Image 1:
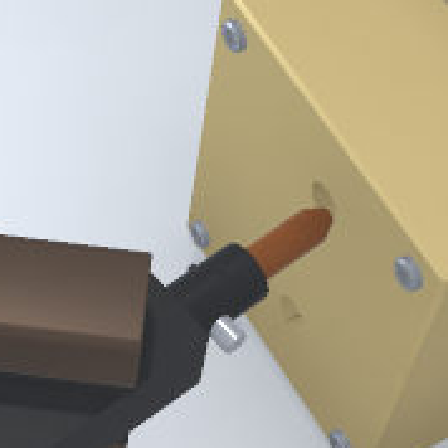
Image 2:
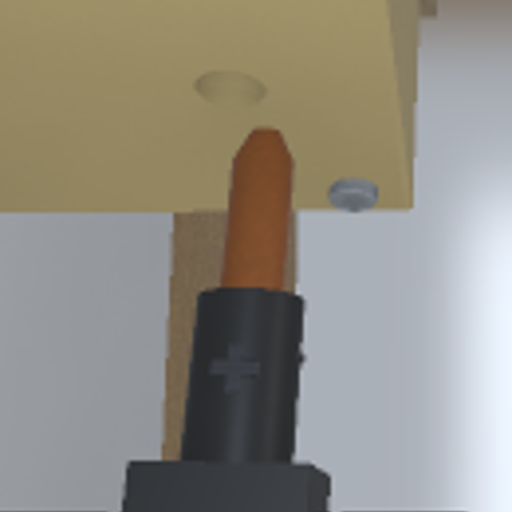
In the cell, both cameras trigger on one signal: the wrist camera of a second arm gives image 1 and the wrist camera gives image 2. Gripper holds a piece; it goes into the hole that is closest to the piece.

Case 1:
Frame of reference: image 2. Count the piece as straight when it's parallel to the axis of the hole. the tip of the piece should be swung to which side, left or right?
right

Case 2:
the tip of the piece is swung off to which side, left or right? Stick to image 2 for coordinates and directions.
left

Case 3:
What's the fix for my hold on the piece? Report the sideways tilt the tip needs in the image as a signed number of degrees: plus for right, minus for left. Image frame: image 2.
2°

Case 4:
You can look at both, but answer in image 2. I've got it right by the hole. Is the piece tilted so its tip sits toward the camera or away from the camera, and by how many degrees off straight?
Tip toward the camera, 10°

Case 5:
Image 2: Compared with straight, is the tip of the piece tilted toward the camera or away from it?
The tip is tilted 10° toward the camera.

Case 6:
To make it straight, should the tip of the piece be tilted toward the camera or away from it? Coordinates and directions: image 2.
The tip should be tilted 10° away from the camera.

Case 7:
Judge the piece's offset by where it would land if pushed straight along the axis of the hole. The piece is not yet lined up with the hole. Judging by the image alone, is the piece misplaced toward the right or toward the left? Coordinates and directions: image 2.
Toward the right

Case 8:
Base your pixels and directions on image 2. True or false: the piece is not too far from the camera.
False

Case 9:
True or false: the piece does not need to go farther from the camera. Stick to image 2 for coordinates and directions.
True

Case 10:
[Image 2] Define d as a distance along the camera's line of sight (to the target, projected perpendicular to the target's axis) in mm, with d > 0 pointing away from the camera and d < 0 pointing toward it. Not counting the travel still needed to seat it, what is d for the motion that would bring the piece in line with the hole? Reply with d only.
-3
